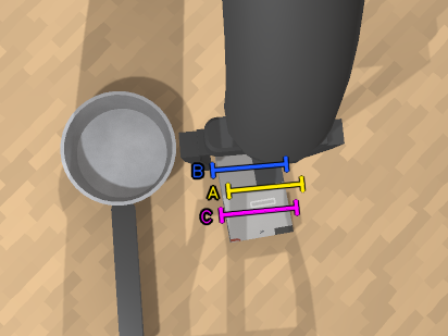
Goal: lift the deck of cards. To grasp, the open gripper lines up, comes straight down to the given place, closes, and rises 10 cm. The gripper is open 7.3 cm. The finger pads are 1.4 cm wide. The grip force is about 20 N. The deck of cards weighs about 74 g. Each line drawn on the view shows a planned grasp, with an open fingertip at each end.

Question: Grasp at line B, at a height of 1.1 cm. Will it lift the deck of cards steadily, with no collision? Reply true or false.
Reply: true
